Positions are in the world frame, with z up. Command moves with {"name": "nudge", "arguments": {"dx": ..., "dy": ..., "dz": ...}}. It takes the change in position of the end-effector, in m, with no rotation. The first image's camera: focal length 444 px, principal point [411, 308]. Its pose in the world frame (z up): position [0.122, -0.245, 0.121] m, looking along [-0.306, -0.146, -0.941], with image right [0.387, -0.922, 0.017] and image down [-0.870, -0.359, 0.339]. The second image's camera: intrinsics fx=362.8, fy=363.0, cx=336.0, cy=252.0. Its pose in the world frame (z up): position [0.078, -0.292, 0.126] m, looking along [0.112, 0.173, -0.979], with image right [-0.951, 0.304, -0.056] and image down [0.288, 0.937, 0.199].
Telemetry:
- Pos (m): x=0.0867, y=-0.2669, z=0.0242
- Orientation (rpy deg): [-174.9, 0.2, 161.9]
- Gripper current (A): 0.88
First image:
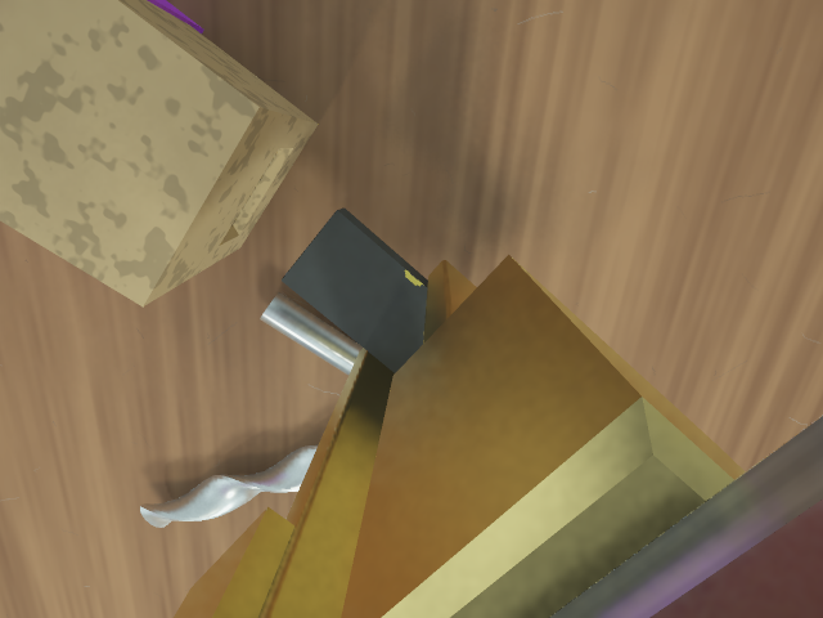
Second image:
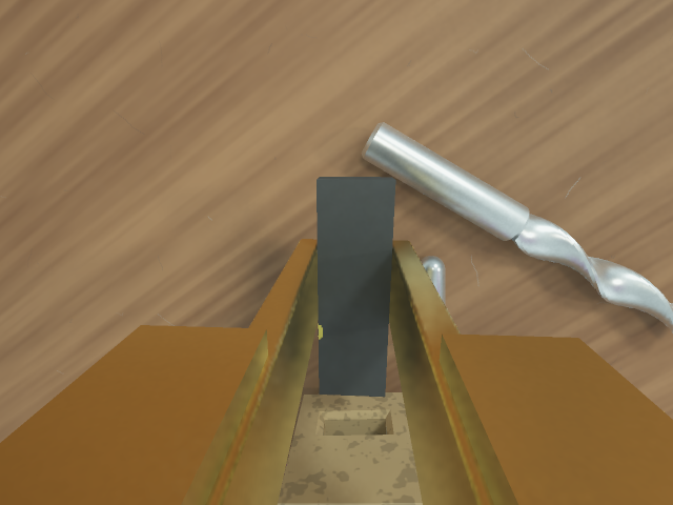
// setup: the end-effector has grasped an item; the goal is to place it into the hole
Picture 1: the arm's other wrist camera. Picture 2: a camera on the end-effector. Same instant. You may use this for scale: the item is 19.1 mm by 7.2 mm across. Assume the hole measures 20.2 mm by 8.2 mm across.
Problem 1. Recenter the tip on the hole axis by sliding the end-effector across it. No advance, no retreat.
{"name": "nudge", "arguments": {"dx": 0.0001, "dy": 0.0000, "dz": -0.0051}}
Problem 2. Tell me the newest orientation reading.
[-174.9, 0.2, 161.9]
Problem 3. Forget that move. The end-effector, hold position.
{"name": "nudge", "arguments": {"dx": 0.0000, "dy": 0.0000, "dz": 0.0000}}
